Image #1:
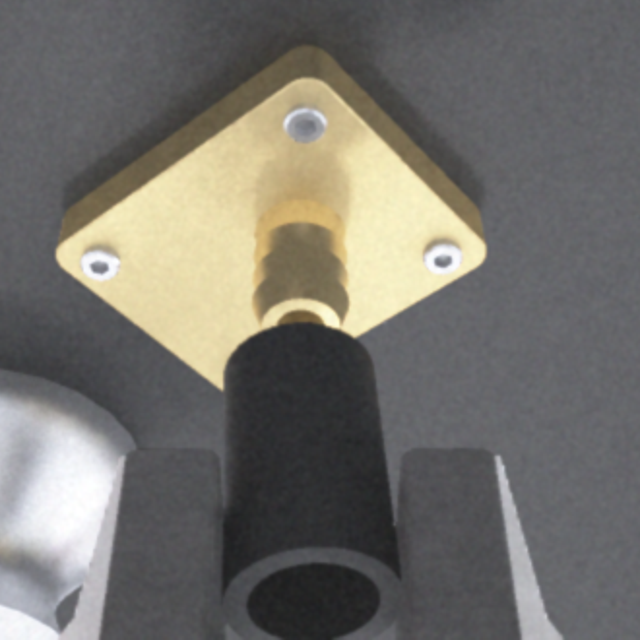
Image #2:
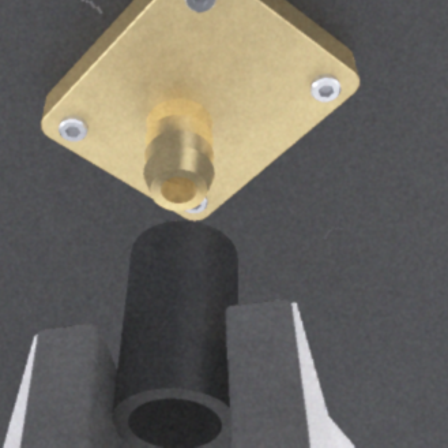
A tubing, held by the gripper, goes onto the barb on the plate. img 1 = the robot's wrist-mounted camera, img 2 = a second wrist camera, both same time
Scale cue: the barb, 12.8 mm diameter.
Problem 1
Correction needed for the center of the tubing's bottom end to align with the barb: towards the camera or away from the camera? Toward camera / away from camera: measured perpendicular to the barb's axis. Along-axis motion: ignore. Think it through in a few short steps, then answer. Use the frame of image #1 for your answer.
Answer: Image #1: leading end at (298, 375), barb at (300, 327)
Image #2: leading end at (184, 256), barb at (178, 190)
Let g be the gap along the axis, d the offset away from image #1's camera, and s the offset to the right in image #1
s ≈ -0.3 mm
In image #1 it looks 5.6 mm out along the axis: 0.71 g + 0.7 d = 5.6
In image #2 it looks 11.0 mm out along the axis: 0.69 g - 0.71 d + 0.14 s = 11.0
Solving: g = 11.9 mm, d = -4.0 mm
Final answer: away
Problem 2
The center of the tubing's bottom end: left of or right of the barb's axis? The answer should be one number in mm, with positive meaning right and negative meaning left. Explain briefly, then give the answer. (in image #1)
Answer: Leading end at (298, 375), barb at (300, 327)
Gap along the axis ≈ 11.9 mm
Pushed straight on, it lands at (298, 304)
Its miss has a component of 2.1 px left
Scale that way ≈ 7.89 px/mm
Offset = 2.1 / 7.89 = 0.3 mm
Final answer: -0.3
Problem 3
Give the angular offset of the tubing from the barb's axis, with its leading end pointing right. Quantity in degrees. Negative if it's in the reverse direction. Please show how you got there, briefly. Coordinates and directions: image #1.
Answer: Leading end at (298, 375)
30 mm back along its center line: (313, 596)
If it were straight, that would be at (299, 600)
The difference has a component of 13.8 px right
At about 10.1 px/mm, that's 13.8 / 10.1 = 1.4 mm
Its rear end leans asin(1.4 / 30) = 3° that way, so its leading end points left
Final answer: -3
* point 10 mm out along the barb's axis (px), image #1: (301, 386)
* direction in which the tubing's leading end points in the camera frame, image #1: [-0.05, -0.60, 0.80]
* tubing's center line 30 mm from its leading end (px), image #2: (175, 419)
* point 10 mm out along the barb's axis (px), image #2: (178, 231)
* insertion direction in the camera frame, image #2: [0.01, -0.63, 0.78]
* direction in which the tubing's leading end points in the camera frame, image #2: [0.05, -0.65, 0.76]
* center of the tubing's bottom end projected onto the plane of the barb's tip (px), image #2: (184, 206)
